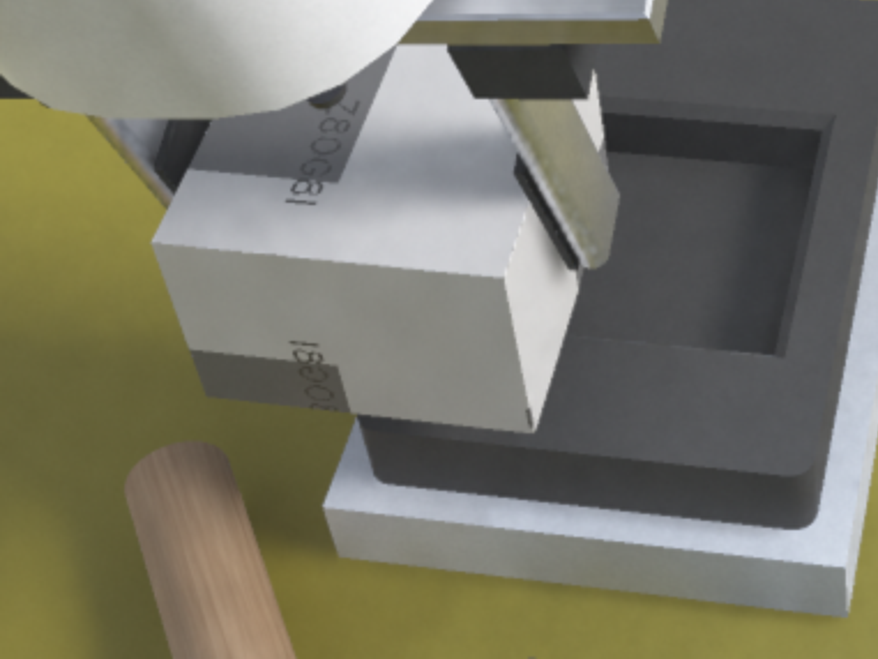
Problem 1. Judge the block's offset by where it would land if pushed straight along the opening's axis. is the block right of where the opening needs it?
no
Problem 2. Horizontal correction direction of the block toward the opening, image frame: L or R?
R
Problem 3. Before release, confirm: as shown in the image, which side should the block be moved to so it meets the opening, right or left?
Right
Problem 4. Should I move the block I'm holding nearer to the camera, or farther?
I should move it farther.
